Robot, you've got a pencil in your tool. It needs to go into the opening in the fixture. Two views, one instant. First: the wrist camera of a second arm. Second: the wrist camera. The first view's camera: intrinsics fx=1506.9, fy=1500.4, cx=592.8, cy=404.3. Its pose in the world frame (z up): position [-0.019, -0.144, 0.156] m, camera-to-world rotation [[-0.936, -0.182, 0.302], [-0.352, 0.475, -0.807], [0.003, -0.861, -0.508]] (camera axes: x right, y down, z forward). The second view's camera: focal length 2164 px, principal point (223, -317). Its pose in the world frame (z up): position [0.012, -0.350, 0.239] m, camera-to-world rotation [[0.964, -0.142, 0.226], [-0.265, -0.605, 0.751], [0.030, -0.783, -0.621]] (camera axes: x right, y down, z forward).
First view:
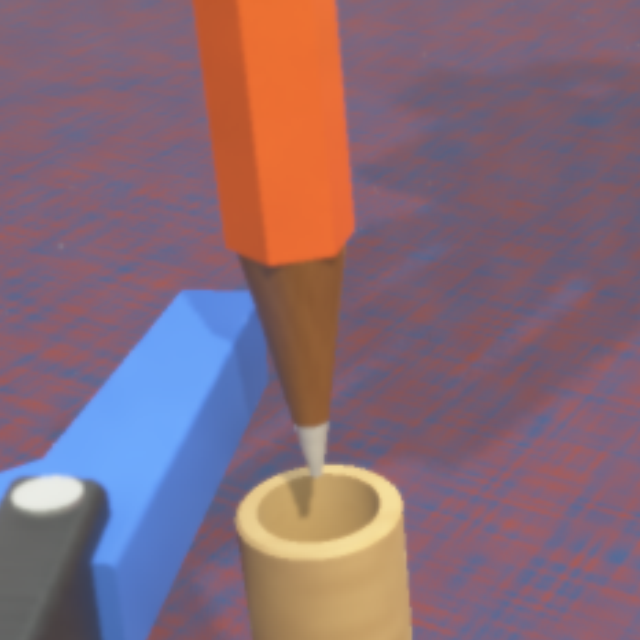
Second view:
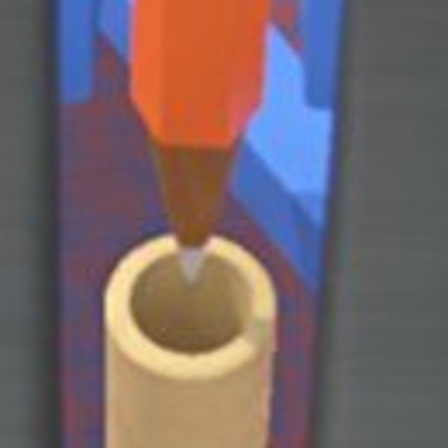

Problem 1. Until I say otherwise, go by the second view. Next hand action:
It's lined up and straight, so slide it straight in.
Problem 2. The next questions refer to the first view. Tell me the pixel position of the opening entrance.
(318, 507)
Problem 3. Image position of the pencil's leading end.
(316, 473)
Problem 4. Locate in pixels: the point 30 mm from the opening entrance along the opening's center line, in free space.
(285, 198)
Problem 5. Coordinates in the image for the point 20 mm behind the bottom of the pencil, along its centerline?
(294, 270)
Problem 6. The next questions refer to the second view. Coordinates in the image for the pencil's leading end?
(190, 276)
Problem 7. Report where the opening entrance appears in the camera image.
(191, 301)
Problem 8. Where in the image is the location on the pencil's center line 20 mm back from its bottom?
(196, 124)
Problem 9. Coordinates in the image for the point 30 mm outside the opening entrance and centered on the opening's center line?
(199, 70)
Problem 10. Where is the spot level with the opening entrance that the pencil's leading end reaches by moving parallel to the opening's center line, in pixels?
(190, 301)
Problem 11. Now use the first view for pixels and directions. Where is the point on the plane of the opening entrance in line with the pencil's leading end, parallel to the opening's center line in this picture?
(320, 507)
